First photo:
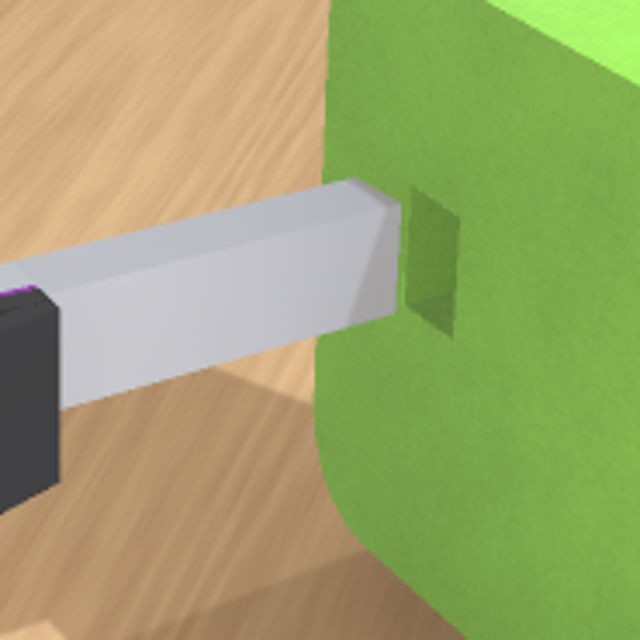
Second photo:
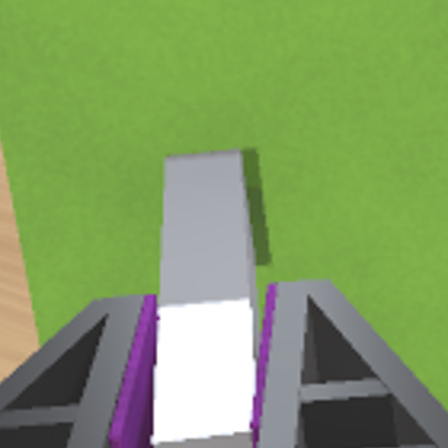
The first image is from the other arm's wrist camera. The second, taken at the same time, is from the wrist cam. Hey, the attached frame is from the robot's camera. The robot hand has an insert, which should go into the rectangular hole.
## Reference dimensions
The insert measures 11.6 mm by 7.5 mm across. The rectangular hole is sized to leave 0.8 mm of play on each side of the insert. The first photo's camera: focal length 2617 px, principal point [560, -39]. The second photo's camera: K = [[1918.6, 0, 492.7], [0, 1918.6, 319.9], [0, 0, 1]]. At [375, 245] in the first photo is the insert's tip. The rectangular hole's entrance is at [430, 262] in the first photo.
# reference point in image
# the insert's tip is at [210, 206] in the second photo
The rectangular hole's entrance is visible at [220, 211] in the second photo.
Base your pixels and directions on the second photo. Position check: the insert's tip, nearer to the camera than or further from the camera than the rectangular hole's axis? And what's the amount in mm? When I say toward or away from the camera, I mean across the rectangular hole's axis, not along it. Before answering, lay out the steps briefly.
The second photo: tip at [210, 206], rectangular hole at [220, 211]
The first photo: tip at [375, 245], rectangular hole at [430, 262]
Let g be the gap along the axis, d the offset away from the second photo's camera, and s the offset to the right in the second photo
s ≈ -1.1 mm
In the second photo it looks -0.3 mm out along the axis: 0.38 g + 0.92 d + 0.01 s = -0.3
In the first photo it looks 4.9 mm out along the axis: 0.86 g + 0.37 d - 0.34 s = 4.9
Solving: g = 6.6 mm, d = -3.0 mm
Answer: Nearer, 3.0 mm

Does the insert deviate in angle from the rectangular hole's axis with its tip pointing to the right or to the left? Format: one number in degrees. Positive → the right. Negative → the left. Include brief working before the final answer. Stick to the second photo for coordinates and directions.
Tip at [210, 206]
50 mm back along its center line: [214, 431]
If it were straight, that would be at [160, 444]
The difference has a component of 50.7 px to the right
At about 12.96 px/mm, that's 50.7 / 12.96 = 3.9 mm
Its tail end leans asin(3.9 / 50) = 4° that way, so its tip points to the left
Answer: -4

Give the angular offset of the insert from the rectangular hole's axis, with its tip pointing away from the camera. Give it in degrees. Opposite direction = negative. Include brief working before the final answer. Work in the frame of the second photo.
Tip at [210, 206]
50 mm back along its center line: [214, 431]
If it were straight, that would be at [160, 444]
The difference has a component of 21.7 px nearer to the camera
At about 11.25 px/mm, that's 21.7 / 11.25 = 1.9 mm
Its tail end leans asin(1.9 / 50) = 2° that way, so its tip points further from the camera
Answer: 2

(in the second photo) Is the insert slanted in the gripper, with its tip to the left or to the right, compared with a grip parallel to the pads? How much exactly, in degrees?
Left, 5°
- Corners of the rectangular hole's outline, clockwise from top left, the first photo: [409, 185], [458, 218], [451, 341], [403, 304]
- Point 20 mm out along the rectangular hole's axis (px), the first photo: [253, 304]
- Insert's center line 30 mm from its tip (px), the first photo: [109, 316]
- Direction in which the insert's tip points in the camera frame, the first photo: [0.76, -0.15, 0.63]
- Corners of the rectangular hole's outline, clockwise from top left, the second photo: [168, 156], [256, 149], [271, 265], [186, 272]
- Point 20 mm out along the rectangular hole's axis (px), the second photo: [205, 289]
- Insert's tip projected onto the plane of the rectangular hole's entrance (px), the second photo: [215, 183]
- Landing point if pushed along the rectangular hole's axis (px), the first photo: [431, 232]
